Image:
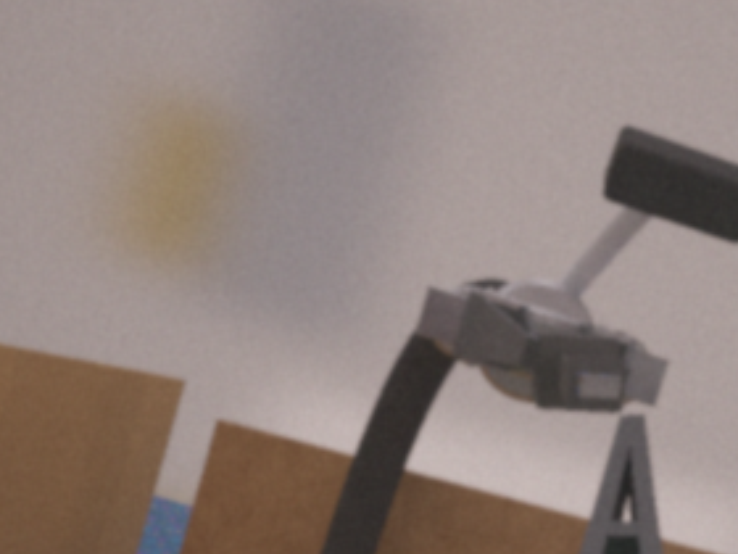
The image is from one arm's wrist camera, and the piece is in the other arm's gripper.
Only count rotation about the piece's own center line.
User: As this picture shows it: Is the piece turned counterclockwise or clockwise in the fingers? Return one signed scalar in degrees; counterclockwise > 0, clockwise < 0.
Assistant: +13
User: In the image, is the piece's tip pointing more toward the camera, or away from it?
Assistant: toward
